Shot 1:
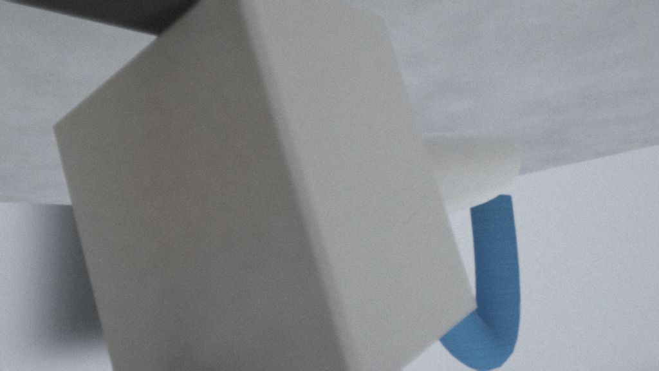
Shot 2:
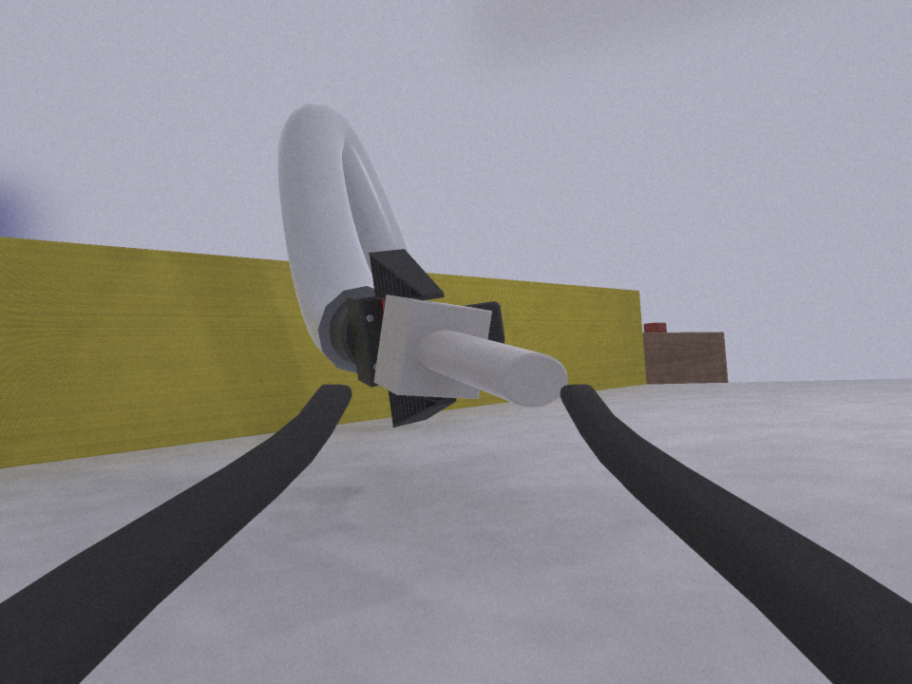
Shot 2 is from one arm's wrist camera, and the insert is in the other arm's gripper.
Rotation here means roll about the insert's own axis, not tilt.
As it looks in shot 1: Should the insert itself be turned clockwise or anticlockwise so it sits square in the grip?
clockwise
